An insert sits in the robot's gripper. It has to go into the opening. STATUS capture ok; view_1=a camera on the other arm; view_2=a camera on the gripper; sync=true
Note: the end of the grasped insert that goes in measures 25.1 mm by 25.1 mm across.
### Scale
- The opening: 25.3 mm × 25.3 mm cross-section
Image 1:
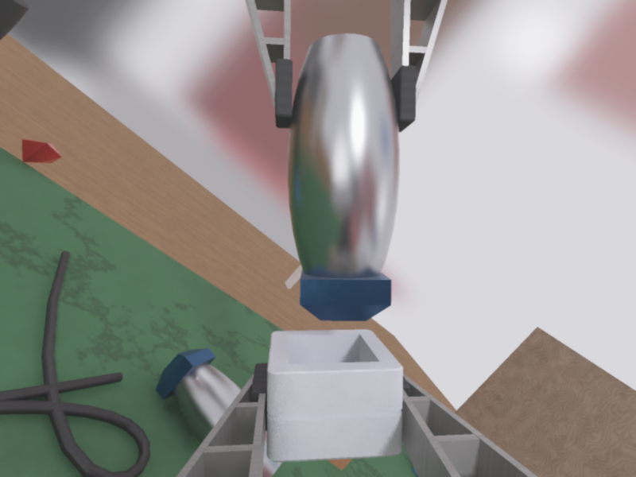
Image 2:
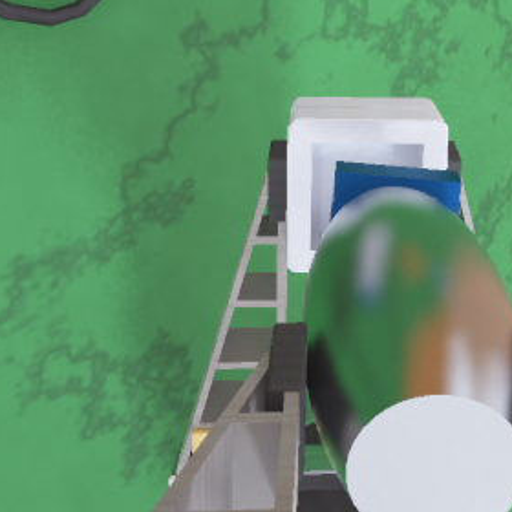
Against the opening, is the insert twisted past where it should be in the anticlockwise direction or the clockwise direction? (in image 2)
clockwise

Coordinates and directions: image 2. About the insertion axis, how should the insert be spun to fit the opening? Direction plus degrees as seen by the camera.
CCW 5°

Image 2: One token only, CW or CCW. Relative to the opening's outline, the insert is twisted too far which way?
CW

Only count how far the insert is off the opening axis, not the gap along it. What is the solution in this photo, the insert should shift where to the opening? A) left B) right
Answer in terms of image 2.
A

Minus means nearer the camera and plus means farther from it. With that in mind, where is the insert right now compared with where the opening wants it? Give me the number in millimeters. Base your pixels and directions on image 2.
+0.8 mm

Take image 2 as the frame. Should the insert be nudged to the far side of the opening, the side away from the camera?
No

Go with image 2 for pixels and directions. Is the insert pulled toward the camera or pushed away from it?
pushed

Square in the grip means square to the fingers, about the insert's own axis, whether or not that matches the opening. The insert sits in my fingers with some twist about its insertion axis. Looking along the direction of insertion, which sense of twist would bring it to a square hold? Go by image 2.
Counterclockwise

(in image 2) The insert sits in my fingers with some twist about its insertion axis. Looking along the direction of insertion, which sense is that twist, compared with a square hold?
Clockwise

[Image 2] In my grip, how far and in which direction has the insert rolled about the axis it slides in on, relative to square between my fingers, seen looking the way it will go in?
5° clockwise
